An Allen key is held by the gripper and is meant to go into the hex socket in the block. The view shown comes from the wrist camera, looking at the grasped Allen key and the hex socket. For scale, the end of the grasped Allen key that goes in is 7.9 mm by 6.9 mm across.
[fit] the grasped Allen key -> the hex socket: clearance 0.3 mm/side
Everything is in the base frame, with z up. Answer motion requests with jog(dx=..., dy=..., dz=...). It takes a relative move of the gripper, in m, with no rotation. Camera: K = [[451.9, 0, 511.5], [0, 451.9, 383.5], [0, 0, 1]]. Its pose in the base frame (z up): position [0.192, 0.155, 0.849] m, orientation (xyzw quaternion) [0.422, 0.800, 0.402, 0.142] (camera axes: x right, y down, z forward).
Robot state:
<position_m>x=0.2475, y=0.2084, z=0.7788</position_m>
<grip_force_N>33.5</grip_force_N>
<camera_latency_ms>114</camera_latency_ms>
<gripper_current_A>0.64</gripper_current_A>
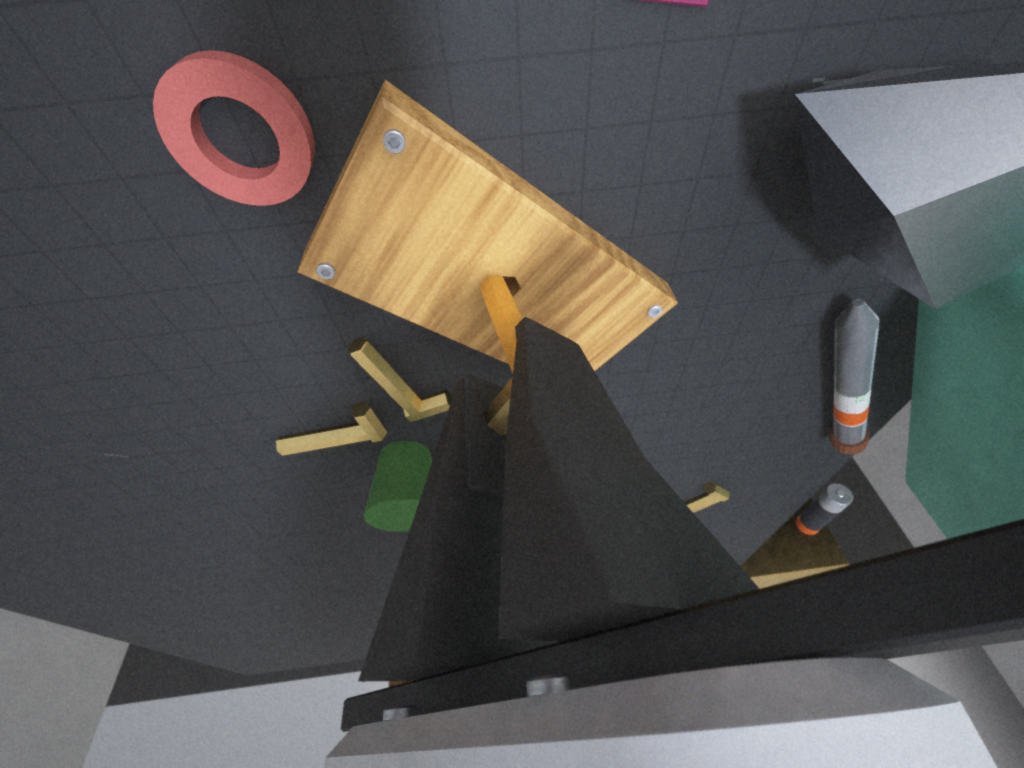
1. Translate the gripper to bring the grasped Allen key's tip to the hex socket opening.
jog(dx=-0.0006, dy=0.0037, dz=-0.0008)
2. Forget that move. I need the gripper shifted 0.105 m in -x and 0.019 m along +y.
jog(dx=-0.1050, dy=0.0190, dz=0.0000)
